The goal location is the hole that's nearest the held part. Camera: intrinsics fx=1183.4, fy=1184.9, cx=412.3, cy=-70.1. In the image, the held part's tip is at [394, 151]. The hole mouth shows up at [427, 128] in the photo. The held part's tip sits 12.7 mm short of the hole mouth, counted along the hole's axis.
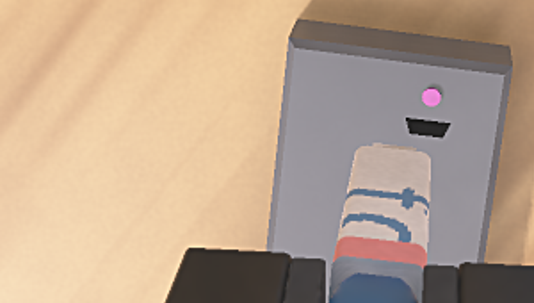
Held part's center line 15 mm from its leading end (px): [385, 218]
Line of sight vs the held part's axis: 22 deg
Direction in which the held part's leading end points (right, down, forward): [0.03, -0.20, 0.98]
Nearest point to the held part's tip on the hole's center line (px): [424, 175]
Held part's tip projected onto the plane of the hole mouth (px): [399, 106]
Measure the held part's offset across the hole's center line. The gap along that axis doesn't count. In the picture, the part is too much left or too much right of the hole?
Too much left
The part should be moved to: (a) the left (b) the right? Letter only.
b
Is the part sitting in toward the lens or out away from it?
in
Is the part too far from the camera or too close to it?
Too close to the camera, by 2 mm.
